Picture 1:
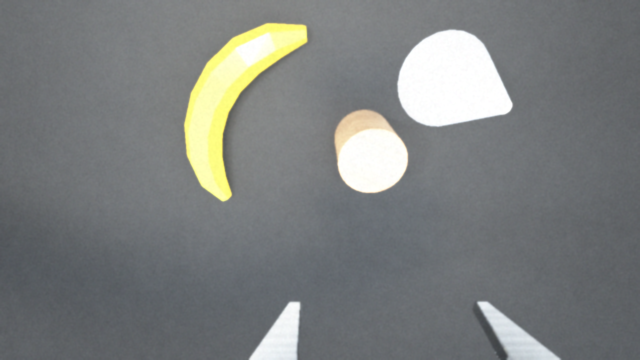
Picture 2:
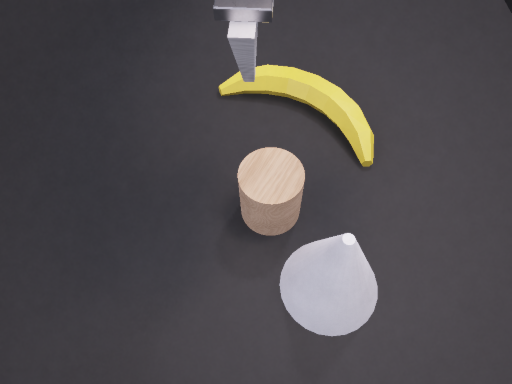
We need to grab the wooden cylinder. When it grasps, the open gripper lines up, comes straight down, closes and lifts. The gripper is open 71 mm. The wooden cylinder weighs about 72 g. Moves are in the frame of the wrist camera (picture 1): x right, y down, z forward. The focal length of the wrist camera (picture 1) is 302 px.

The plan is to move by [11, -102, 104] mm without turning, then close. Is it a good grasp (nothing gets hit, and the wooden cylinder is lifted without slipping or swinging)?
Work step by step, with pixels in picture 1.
Open fingertips: [325, 113] and [418, 113]
Their height above the table: 41 mm
Way in: clear.
Between the pads: nothing. They close 5 mm to the side of it.
Answer: No.
